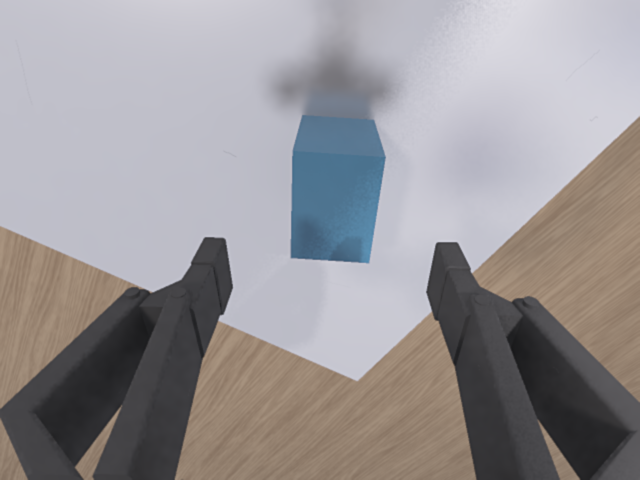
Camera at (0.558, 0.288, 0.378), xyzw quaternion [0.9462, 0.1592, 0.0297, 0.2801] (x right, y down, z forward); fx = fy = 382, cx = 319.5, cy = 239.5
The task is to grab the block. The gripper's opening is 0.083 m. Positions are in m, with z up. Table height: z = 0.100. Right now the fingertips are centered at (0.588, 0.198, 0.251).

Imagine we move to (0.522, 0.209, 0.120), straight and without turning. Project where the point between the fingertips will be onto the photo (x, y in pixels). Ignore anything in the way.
(243, 107)

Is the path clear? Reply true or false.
false
